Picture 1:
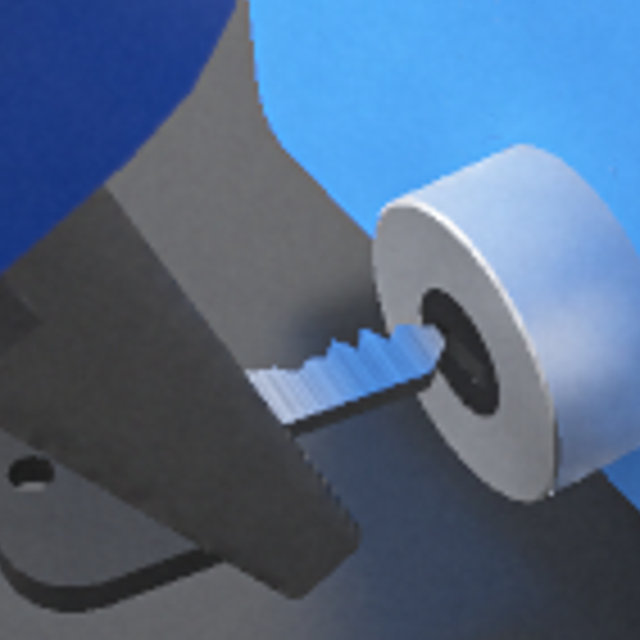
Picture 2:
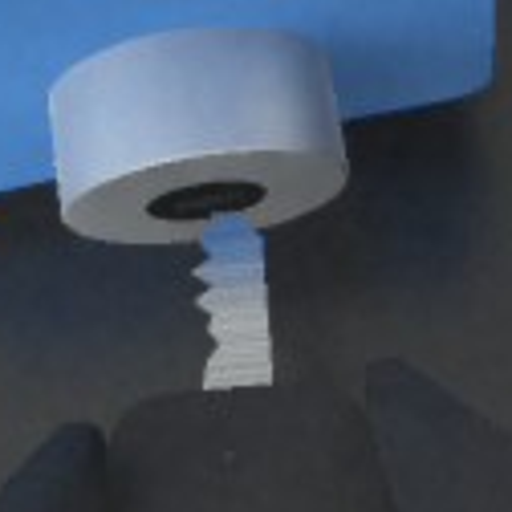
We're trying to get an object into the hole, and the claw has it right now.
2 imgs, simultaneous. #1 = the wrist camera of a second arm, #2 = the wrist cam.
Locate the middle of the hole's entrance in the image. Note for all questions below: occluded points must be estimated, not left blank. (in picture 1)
(459, 352)

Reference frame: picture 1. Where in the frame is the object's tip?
(439, 343)

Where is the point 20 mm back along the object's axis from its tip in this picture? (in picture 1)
(242, 412)

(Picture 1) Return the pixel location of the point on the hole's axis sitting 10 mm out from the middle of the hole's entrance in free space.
(370, 396)

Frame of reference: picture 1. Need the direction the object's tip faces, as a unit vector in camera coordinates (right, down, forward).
[0.87, -0.28, 0.41]

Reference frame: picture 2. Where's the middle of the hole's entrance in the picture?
(206, 201)

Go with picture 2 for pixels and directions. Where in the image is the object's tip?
(224, 216)

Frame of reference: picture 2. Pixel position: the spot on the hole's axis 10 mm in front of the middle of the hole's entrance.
(220, 289)

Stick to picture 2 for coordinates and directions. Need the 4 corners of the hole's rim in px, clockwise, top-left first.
(167, 205), (240, 190), (244, 197), (173, 212)

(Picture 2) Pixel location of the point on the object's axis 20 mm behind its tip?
(237, 404)

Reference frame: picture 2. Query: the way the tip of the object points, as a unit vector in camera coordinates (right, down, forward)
[-0.07, -0.95, 0.32]

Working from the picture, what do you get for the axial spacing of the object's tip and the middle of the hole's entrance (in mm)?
3.7

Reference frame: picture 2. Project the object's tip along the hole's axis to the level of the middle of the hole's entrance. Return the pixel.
(219, 183)

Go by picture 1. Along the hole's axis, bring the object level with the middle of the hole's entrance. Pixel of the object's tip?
(472, 327)

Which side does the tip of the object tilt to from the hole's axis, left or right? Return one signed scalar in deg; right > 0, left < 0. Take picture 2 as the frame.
4.7

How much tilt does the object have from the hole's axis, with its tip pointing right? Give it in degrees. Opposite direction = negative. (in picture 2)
4.7

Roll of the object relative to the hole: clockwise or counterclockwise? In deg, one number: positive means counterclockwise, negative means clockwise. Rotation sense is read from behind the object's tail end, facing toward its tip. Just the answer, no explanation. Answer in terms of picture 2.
-4.8

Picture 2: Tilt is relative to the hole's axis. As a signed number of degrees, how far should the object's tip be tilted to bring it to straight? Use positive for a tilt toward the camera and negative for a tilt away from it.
+4.1°

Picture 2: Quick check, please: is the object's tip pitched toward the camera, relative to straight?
No

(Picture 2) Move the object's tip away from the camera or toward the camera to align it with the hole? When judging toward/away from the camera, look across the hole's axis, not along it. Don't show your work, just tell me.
away

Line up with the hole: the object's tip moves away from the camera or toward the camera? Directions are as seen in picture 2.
away
